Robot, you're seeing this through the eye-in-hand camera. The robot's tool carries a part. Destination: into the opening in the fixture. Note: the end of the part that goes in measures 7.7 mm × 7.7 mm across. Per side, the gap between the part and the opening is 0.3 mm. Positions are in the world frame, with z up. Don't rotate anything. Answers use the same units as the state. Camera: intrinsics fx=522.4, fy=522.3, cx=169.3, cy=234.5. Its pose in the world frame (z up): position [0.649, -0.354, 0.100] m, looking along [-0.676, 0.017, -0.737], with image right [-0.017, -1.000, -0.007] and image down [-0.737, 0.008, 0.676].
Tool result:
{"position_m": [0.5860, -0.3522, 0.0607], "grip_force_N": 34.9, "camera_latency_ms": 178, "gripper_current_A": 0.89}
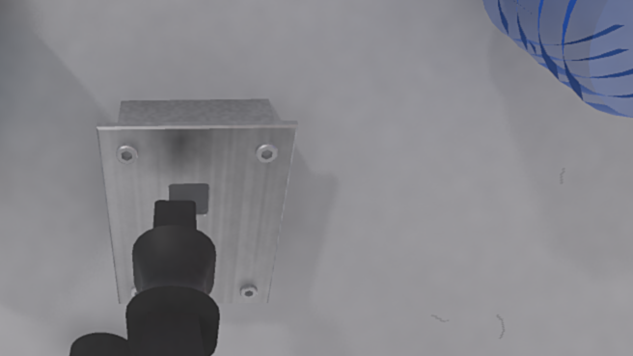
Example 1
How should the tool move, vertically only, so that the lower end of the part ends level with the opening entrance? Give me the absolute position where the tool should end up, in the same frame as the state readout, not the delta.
[0.5860, -0.3522, 0.0504]
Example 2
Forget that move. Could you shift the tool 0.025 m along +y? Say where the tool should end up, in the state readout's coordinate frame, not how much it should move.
[0.5860, -0.3272, 0.0607]
